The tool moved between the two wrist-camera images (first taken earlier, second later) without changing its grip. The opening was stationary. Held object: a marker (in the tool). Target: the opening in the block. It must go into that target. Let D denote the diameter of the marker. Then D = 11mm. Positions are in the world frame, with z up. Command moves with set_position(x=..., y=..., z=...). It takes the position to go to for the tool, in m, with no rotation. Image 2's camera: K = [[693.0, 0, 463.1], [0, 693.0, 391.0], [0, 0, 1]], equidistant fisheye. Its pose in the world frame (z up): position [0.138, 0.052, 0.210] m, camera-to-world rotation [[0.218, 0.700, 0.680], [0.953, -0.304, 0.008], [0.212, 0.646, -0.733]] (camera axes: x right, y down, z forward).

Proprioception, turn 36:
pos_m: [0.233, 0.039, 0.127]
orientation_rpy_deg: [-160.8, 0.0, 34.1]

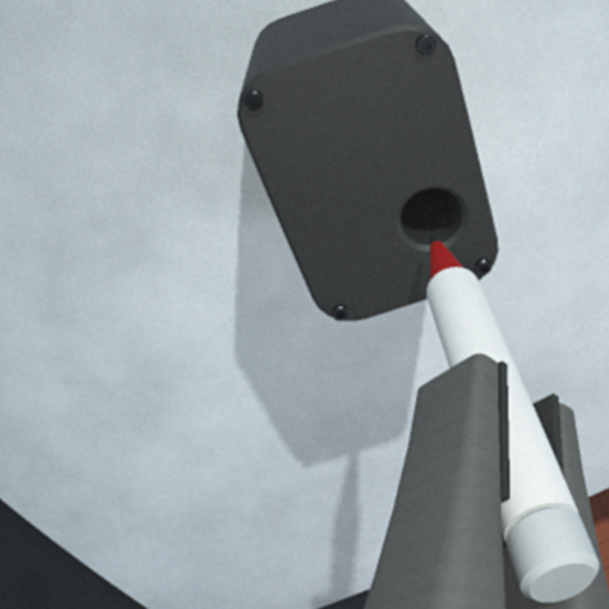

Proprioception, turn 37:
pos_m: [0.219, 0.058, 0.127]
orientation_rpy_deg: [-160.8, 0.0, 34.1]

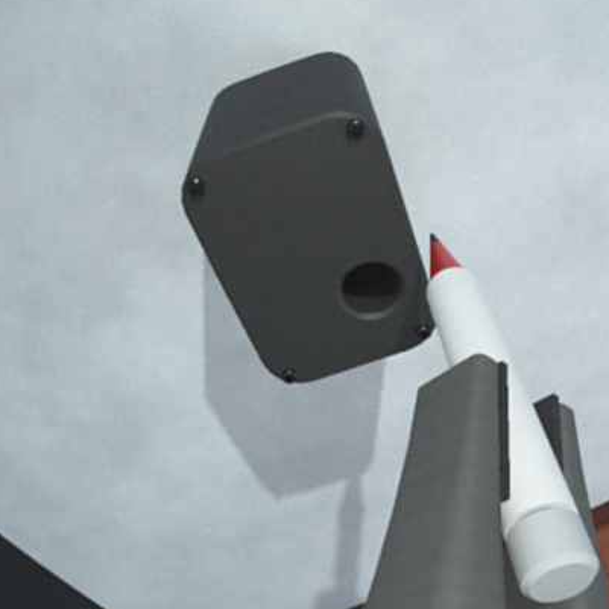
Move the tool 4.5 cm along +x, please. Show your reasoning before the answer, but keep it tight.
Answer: Now at [0.219, 0.058, 0.127]
Move by [0.045, 0.000, 0.000]
x: 0.219 + 0.045 = 0.264
y: 0.058 + 0.000 = 0.058
z: 0.127 + 0.000 = 0.127
Final answer: set_position(x=0.264, y=0.058, z=0.127)

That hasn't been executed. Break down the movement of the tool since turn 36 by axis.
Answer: [-0.014, 0.019, 0.000]
